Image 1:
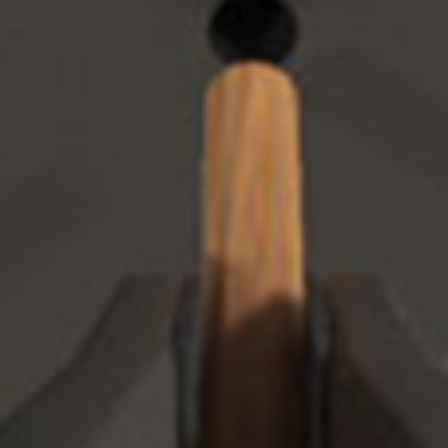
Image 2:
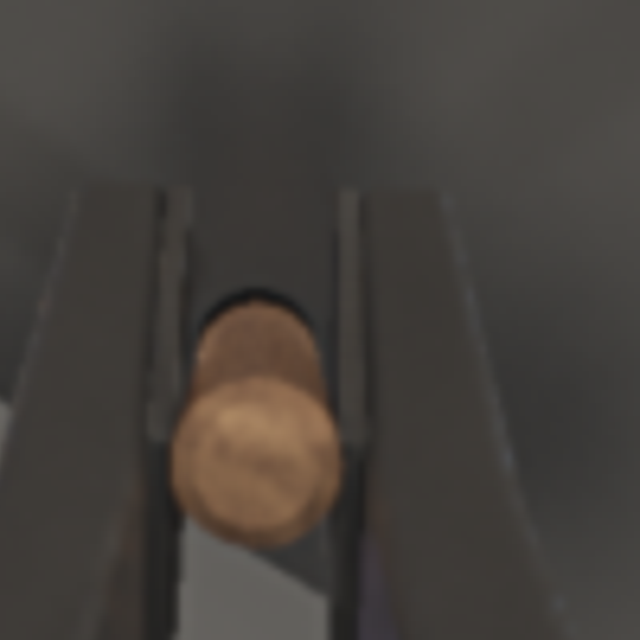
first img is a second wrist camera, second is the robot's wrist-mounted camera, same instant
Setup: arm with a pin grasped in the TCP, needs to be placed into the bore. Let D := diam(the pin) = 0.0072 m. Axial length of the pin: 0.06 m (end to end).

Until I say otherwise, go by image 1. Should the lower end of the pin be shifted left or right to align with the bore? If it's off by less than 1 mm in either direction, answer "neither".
neither

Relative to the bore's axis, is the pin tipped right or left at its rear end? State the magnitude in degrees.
0°
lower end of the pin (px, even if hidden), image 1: (251, 95)
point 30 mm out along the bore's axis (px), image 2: (252, 441)
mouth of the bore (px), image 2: (255, 346)
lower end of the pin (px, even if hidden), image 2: (258, 362)
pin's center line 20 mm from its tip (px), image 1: (252, 242)
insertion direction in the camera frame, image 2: [-0.01, -0.08, 1.00]
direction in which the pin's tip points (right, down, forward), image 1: [0.06, -0.55, 0.83]
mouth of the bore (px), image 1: (252, 32)

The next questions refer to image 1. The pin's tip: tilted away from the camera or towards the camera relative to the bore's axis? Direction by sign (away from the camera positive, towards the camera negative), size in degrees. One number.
-6

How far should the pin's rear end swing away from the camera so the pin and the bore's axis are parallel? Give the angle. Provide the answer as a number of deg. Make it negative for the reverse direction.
-6
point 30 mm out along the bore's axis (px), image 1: (254, 209)
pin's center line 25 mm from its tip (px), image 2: (257, 396)

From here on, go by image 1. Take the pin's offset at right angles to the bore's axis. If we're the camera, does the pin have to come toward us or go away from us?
toward us
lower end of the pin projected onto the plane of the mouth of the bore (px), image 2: (258, 334)
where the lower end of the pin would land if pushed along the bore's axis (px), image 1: (250, 40)
